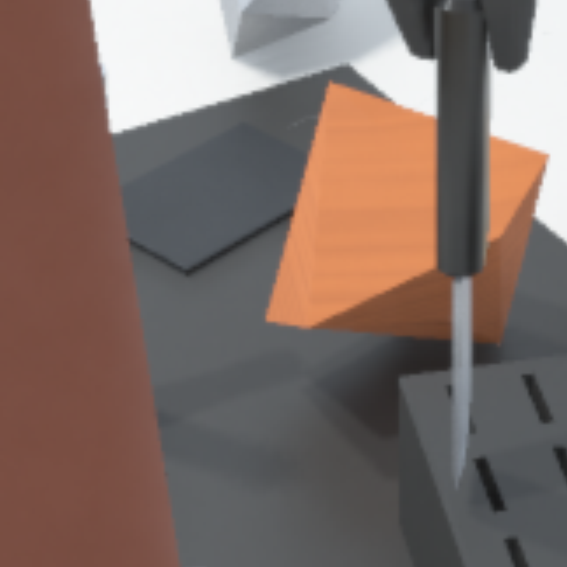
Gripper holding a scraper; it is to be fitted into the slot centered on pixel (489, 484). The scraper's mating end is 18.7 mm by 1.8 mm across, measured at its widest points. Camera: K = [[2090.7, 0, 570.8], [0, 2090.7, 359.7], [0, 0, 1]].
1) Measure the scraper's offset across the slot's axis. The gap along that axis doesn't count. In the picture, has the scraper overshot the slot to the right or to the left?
It has overshot to the left.
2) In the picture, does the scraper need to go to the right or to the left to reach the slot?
It needs to go to the right.
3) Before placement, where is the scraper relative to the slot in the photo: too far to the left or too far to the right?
It's too far to the left.
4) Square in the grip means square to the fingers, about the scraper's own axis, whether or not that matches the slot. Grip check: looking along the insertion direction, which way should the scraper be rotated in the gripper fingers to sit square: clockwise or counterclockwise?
Clockwise
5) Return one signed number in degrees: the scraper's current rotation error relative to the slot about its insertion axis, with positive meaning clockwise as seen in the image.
20
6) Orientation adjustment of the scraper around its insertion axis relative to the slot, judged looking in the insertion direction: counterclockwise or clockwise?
counterclockwise
